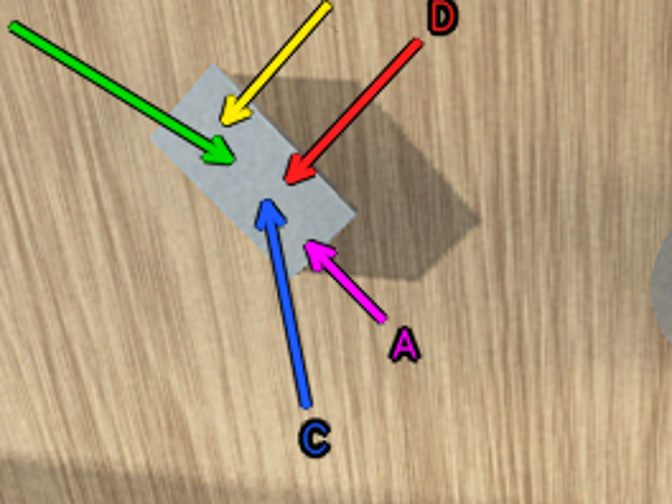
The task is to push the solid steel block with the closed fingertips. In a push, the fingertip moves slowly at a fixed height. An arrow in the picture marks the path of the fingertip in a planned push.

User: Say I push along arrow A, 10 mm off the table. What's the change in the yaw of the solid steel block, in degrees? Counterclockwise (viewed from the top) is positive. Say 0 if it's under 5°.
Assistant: 0
